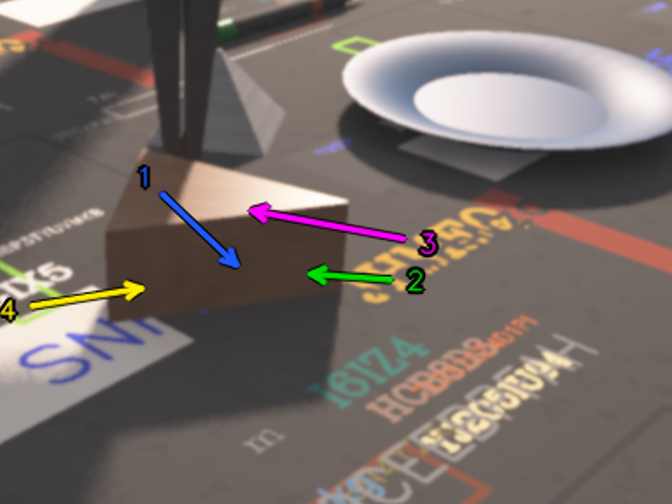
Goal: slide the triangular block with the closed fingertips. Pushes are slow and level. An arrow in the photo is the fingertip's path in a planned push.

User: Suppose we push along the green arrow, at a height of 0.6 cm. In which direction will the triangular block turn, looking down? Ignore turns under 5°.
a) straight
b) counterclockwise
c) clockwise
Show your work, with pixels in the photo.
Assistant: The push goes from (390, 279) to (310, 273).
In the photo, it goes mostly left.
The center of mass is at (198, 236). Projected to the push's height, it's at (198, 264).
The push's line passes through the center of mass.
Pushing left, through the center of mass, slides it with almost no turn.
Answer: a
